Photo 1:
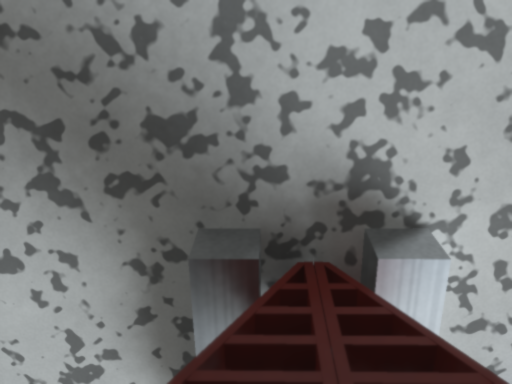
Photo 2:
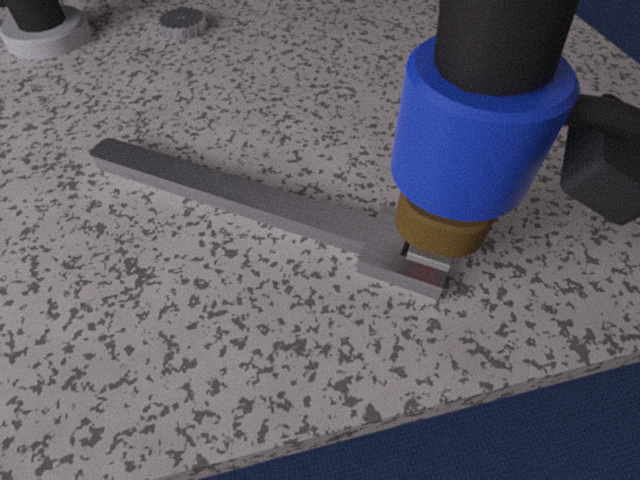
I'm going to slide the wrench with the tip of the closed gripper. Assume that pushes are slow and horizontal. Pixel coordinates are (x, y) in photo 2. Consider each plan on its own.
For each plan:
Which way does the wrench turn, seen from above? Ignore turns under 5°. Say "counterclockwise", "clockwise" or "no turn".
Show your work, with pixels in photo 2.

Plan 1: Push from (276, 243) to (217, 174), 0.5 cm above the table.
Center of mass: (271, 206)
Looking along the push, its line passes 1.6 cm left of the center of mass.
Pushing on the left turns it clockwise.
Answer: clockwise

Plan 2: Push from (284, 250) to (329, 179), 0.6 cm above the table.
Center of mass: (271, 206)
Looking along the push, its line passes 2.8 cm right of the center of mass.
Pushing on the right turns it counterclockwise.
Answer: counterclockwise

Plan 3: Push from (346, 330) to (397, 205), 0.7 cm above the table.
Center of mass: (271, 206)
Looking along the push, its line passes 8.8 cm right of the center of mass.
Pushing on the right turns it counterclockwise.
Answer: counterclockwise
